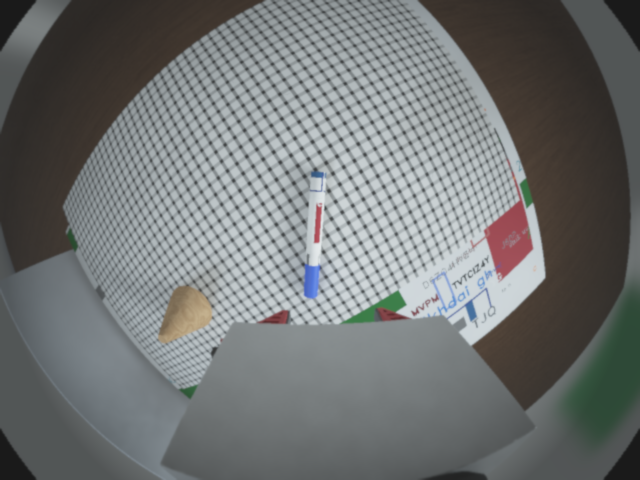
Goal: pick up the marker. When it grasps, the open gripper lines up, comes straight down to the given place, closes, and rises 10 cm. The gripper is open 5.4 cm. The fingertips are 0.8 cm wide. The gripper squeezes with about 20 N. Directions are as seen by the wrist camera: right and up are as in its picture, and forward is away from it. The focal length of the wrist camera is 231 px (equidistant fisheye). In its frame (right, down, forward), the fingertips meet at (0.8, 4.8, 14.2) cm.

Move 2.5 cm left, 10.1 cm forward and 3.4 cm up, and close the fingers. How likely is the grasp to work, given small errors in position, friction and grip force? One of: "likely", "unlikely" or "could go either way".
unlikely

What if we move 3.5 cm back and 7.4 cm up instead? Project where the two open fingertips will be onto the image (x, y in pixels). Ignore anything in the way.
(280, 186) and (391, 187)

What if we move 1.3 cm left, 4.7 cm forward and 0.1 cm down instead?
(282, 299) and (346, 298)

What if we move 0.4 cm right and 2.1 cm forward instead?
(299, 306) and (373, 304)

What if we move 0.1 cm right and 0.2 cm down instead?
(293, 318) and (376, 315)
